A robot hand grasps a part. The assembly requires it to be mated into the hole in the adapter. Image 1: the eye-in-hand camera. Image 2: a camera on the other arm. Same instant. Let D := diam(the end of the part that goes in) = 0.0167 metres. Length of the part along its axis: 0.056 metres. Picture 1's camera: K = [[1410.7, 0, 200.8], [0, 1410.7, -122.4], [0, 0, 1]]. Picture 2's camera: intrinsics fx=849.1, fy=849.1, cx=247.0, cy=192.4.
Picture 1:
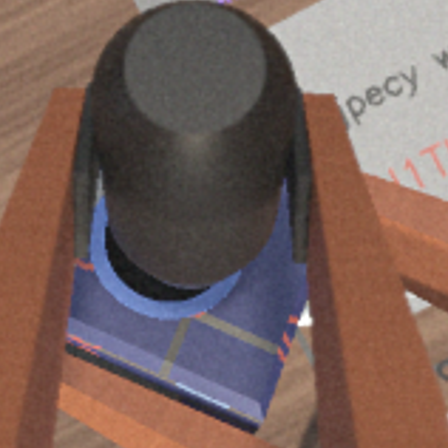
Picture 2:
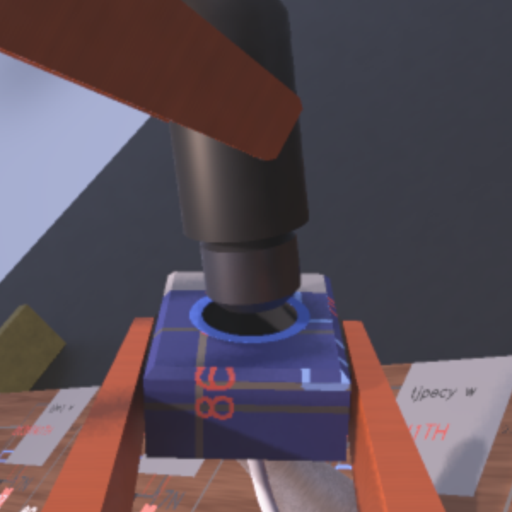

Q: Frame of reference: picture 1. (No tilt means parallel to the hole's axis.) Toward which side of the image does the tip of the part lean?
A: Right
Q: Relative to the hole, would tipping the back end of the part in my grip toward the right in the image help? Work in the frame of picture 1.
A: Yes
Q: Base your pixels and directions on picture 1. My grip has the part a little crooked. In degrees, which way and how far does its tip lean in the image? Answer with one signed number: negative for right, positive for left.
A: -6°
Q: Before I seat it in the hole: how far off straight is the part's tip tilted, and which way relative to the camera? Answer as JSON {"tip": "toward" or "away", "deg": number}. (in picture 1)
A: {"tip": "away", "deg": 7}
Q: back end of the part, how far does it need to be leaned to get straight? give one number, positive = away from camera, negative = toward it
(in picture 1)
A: +7°
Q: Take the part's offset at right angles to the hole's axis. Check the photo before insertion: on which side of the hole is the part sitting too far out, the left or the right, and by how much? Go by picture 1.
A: The right, 2.6 mm
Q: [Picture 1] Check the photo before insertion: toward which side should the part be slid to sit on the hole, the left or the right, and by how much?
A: The left, 2.6 mm
